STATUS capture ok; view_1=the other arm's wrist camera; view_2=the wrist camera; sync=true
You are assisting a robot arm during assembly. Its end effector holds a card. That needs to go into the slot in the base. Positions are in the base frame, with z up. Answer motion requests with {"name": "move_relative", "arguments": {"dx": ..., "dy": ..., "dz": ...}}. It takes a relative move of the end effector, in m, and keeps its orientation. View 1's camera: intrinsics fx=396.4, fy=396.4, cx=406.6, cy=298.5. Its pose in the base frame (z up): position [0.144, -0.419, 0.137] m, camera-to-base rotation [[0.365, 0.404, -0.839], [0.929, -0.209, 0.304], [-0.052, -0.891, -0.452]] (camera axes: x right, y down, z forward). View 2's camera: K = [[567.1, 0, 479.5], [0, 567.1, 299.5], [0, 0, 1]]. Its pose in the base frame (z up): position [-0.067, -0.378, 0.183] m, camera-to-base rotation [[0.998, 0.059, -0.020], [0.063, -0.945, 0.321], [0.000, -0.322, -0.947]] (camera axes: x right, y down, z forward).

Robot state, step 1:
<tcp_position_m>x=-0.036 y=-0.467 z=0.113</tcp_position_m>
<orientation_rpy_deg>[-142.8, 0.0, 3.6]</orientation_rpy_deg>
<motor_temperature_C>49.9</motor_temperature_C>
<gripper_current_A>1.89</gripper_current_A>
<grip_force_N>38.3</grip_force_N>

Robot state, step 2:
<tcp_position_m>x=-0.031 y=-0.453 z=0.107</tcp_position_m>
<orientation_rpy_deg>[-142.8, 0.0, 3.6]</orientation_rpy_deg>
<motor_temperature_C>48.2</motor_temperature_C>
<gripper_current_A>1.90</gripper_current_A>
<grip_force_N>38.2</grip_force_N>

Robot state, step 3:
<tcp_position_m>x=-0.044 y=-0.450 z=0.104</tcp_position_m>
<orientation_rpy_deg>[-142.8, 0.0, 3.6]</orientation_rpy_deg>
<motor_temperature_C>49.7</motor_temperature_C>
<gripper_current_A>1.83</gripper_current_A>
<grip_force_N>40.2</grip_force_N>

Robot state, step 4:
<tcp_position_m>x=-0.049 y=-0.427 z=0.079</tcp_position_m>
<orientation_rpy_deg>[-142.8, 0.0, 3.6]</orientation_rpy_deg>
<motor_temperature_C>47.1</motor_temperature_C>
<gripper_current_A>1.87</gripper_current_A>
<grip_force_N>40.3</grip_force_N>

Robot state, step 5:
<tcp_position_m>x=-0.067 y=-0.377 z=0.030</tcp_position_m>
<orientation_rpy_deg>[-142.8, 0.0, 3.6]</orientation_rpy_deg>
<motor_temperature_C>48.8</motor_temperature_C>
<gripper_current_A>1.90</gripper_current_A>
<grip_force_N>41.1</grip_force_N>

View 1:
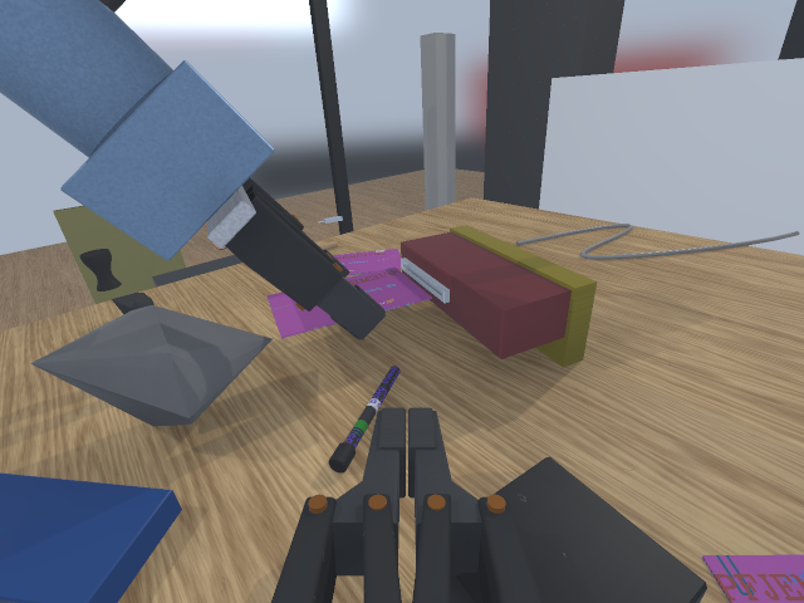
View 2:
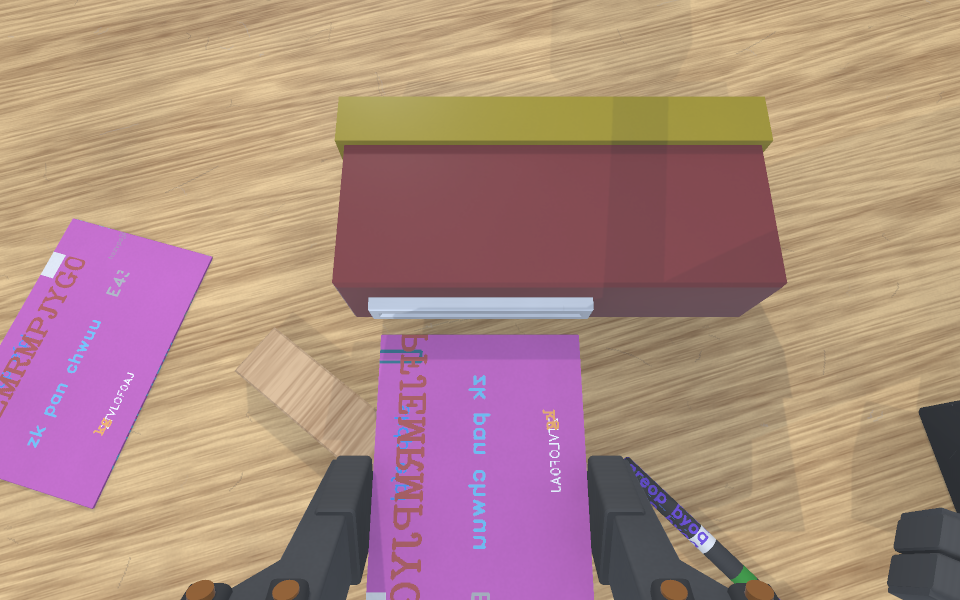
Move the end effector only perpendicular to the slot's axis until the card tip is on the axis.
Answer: {"name": "move_relative", "arguments": {"dx": 0.000, "dy": 0.000, "dz": 0.000}}

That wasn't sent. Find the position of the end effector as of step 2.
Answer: x=-0.031 y=-0.453 z=0.107

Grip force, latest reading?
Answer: 41.1 N
